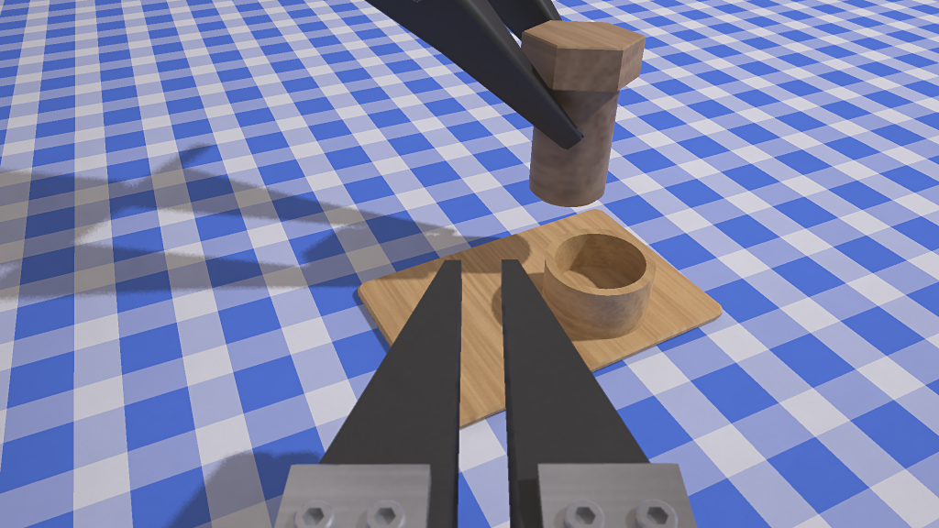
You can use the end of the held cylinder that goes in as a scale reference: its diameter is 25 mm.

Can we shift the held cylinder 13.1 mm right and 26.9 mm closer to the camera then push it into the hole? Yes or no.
No. Tilt the held cylinder's tail end 5.8 degrees closer to the camera, pivoting on its bottom. Then make that move, and slide it straight in.

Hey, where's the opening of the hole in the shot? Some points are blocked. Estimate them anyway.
(600, 259)

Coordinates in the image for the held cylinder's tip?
(565, 192)

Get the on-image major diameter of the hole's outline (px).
92 px

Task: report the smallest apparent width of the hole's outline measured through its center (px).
54 px

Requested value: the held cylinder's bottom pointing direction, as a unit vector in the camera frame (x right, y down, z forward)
[-0.03, 0.84, 0.54]

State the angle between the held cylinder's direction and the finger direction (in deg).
45.5 degrees

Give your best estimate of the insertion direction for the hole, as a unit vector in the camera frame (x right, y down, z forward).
[0.01, 0.79, 0.61]

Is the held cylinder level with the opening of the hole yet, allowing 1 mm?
No

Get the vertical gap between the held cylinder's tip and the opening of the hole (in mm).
6.0 mm

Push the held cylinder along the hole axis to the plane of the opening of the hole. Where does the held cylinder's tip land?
(564, 207)

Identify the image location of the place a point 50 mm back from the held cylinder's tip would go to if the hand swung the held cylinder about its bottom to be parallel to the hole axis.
(580, 43)
